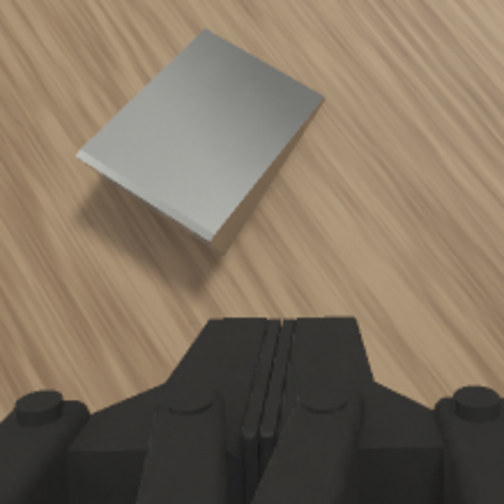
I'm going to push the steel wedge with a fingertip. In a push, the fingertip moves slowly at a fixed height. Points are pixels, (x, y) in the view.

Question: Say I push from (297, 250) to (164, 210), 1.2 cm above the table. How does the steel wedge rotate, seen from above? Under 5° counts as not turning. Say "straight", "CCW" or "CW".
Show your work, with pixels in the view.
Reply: In the view, it goes mostly left.
The center of mass is at (196, 150). Projected to the push's height, it's at (194, 146).
The push's line passes below the center of mass.
Pushing left, below the center of mass, turns it clockwise.
Answer: CW
